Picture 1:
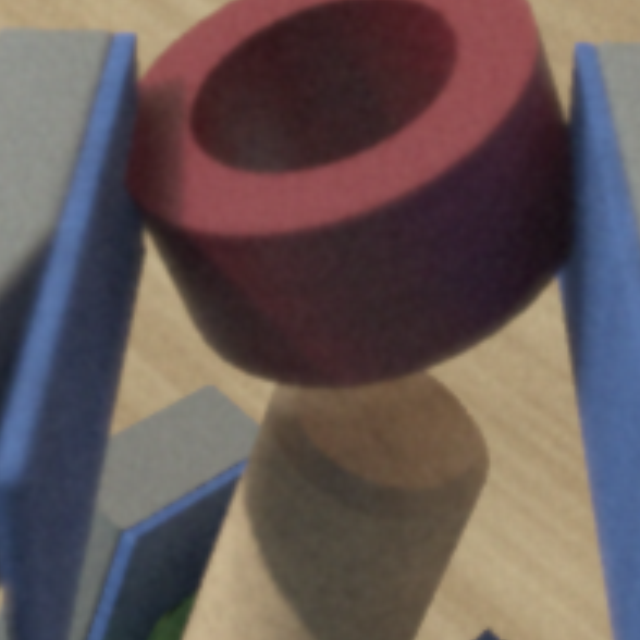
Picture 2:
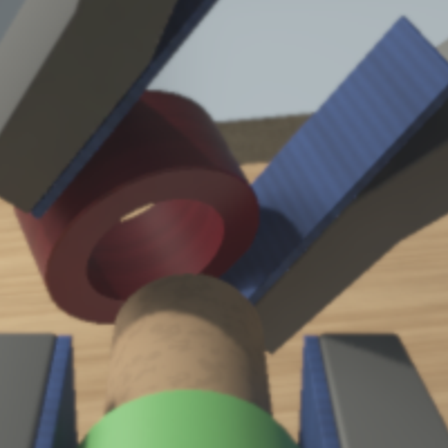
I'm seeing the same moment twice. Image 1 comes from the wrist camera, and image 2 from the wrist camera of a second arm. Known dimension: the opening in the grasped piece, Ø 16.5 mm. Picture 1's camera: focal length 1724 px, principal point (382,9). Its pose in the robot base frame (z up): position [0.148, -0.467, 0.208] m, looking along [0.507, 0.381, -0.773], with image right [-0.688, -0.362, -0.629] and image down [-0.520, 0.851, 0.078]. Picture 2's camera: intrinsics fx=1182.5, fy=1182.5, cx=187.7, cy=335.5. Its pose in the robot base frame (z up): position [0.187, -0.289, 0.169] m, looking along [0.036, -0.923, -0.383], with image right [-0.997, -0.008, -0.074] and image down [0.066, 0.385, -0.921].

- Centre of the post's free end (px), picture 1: (386,417)
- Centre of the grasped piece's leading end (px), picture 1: (383,233)
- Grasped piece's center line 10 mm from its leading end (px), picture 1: (334,109)
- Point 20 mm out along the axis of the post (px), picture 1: (484,177)
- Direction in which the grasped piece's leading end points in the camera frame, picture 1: [0.29, 0.79, 0.53]
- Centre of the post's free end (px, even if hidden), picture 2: (188,335)
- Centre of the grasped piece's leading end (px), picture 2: (156,252)
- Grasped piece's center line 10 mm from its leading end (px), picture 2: (124,189)
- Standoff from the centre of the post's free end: 14.2 mm
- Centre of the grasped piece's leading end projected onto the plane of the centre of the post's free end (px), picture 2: (152,310)
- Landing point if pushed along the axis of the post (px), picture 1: (319,401)
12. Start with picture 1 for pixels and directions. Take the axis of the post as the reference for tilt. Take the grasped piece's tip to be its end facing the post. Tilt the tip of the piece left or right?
Left
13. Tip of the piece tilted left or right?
Right
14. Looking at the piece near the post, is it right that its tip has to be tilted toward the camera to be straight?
Yes
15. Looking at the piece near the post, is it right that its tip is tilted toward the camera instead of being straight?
No
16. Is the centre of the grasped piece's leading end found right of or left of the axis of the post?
Left
